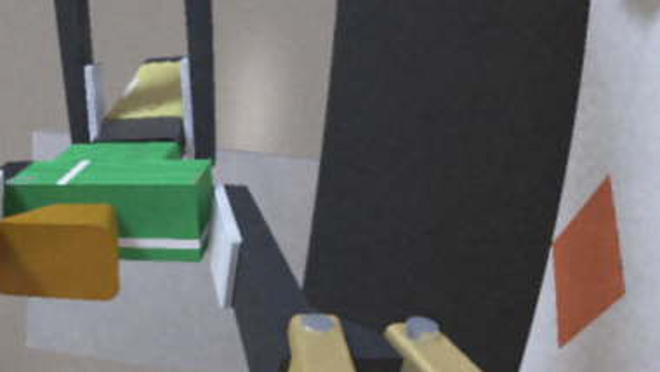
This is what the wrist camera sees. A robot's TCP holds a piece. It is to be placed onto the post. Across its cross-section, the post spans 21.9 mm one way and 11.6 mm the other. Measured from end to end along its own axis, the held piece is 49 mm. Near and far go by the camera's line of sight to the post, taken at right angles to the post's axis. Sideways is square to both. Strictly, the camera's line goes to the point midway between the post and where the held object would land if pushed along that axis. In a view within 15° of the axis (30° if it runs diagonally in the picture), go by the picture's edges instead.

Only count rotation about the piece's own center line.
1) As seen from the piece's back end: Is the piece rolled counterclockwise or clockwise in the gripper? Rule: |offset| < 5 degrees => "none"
counterclockwise
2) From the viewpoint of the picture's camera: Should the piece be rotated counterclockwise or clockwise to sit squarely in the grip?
clockwise
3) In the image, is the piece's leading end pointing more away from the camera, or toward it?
away
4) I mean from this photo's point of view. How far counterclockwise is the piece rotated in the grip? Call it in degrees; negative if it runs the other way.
10
